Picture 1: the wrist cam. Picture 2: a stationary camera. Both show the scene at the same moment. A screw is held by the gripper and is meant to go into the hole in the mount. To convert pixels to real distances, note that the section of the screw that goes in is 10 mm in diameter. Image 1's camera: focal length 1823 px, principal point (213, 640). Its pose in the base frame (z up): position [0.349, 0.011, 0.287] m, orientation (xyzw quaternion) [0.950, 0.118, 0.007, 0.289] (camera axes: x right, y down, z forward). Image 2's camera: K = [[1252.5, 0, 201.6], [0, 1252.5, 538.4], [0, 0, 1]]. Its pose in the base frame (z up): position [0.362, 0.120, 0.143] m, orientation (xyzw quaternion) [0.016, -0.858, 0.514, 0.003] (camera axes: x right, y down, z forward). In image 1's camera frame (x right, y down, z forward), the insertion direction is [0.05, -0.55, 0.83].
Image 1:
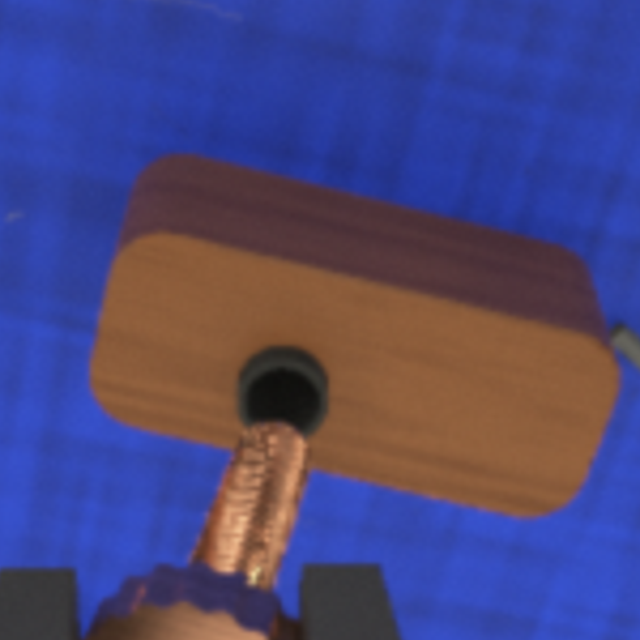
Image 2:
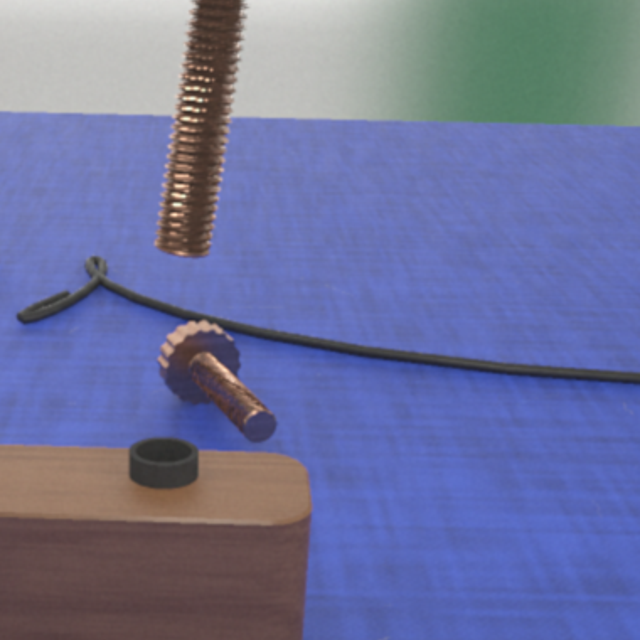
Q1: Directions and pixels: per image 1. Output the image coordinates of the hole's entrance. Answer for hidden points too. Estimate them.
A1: (282, 402)
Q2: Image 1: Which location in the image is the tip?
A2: (274, 455)
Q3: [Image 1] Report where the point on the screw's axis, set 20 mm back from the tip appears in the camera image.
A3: (245, 534)
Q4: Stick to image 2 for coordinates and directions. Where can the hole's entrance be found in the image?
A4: (163, 450)
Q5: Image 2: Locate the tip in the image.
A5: (181, 250)
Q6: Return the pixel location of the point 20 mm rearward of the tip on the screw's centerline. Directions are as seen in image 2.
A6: (200, 131)
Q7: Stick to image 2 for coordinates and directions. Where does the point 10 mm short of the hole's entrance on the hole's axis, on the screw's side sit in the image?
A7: (164, 403)
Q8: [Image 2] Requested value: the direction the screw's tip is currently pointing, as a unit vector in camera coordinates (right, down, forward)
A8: [-0.16, 0.88, 0.44]
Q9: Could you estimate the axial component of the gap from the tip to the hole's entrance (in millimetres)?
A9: 43.9 mm
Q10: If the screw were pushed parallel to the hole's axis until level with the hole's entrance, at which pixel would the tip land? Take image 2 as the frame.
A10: (178, 481)
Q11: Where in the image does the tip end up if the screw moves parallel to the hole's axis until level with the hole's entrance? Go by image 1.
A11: (282, 314)
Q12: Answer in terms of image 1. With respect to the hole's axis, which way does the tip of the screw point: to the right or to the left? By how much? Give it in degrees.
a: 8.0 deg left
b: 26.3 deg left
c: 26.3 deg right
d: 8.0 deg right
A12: d
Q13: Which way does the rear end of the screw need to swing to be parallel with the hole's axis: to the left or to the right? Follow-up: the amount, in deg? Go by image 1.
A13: Right, 8.0 deg
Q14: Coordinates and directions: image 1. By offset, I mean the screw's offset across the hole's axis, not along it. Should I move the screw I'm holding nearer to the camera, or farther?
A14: I should move it farther.
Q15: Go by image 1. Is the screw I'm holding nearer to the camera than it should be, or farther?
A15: It's nearer than it should be.
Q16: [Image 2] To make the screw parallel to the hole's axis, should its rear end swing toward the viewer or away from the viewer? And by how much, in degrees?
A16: Toward, 1.3 deg
